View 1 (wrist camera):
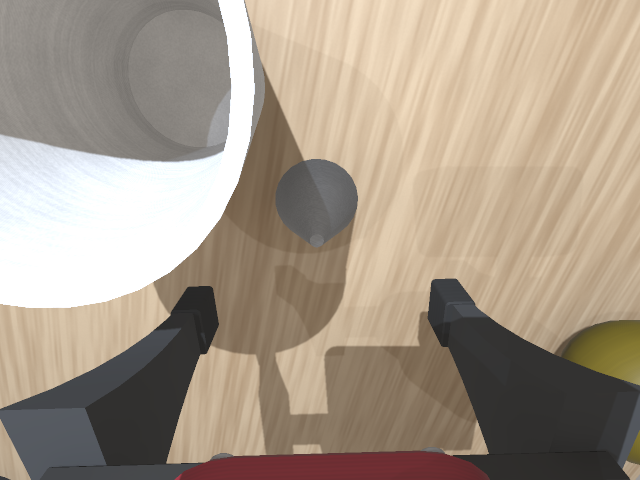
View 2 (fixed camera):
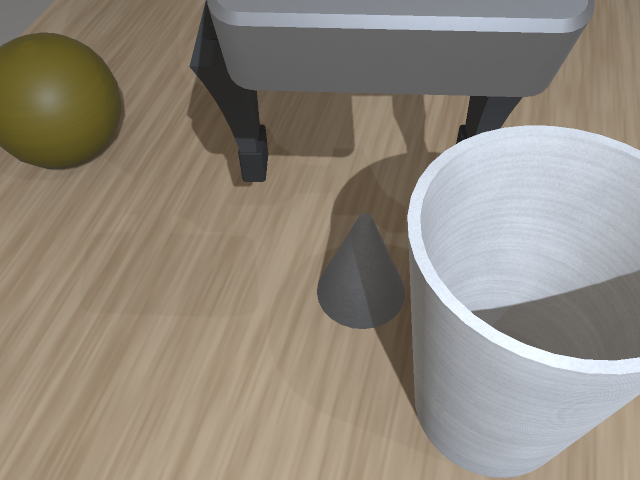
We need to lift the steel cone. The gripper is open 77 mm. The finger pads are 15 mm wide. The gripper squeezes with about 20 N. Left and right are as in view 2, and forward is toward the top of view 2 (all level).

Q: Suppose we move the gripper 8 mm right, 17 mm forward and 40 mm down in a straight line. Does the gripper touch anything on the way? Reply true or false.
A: false
